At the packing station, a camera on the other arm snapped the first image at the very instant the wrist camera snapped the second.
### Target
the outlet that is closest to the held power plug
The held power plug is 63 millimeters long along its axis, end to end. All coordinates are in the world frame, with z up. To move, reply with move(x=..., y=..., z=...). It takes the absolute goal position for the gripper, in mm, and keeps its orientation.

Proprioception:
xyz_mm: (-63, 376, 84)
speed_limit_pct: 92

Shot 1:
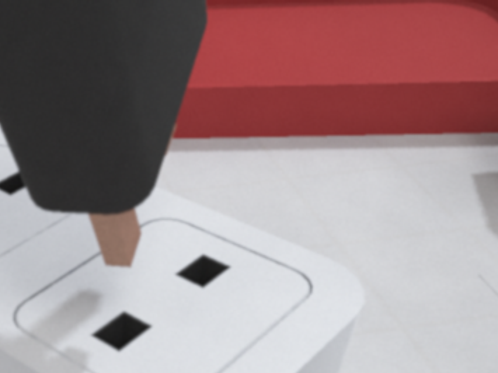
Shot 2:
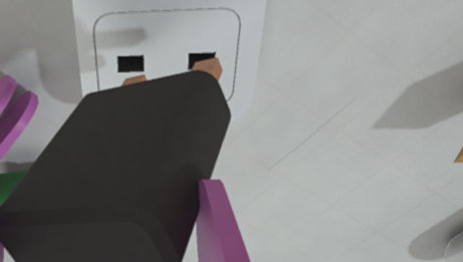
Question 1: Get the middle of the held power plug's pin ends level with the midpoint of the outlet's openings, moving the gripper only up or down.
move(x=-63, y=376, z=67)
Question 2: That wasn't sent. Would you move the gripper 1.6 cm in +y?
move(x=-63, y=392, z=84)
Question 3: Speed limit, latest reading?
92%
